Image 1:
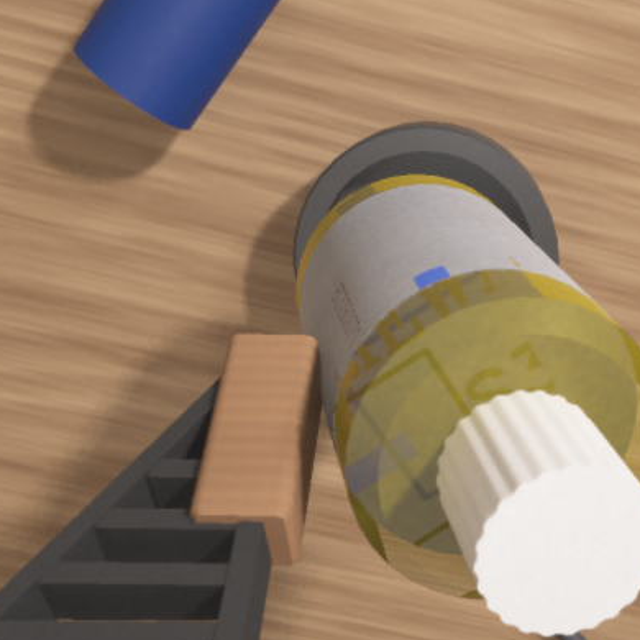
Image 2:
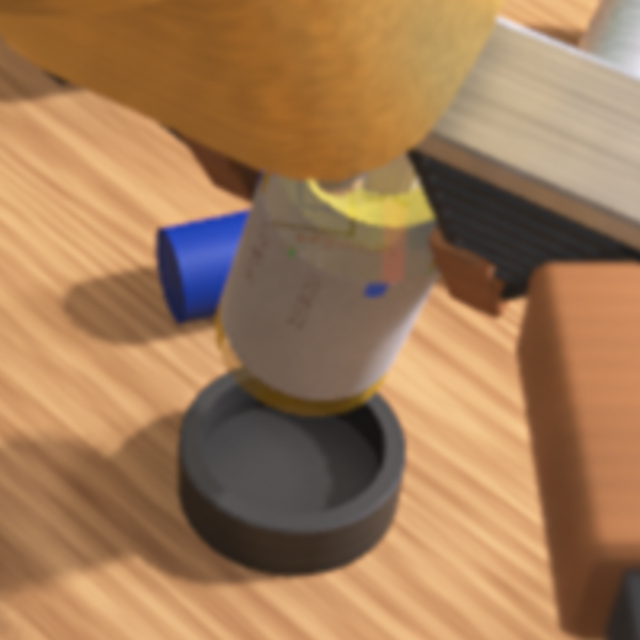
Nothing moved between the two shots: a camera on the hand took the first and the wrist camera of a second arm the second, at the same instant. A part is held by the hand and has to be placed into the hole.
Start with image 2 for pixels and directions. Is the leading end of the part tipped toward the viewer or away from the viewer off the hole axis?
Away
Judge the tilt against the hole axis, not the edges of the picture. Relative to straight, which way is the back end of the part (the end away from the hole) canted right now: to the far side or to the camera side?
Camera side
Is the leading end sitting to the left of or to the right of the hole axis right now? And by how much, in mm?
Left, 0.2 mm
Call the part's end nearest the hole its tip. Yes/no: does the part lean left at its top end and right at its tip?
no
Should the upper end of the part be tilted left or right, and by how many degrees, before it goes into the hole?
Left, 9.0 degrees
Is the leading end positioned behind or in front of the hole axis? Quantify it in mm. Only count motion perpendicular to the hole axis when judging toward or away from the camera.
Behind, 0.9 mm
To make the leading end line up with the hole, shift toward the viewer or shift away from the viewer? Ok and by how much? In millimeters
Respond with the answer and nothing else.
Toward, 0.9 mm
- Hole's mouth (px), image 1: [426, 263]
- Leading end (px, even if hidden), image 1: [411, 286]
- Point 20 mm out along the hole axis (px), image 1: [416, 293]
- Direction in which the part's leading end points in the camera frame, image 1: [-0.26, -0.41, 0.87]
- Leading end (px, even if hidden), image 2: [301, 342]
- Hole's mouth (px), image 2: [293, 440]
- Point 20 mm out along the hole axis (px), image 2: [302, 345]
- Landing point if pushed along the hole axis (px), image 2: [292, 435]
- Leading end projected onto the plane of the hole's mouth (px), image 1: [421, 257]
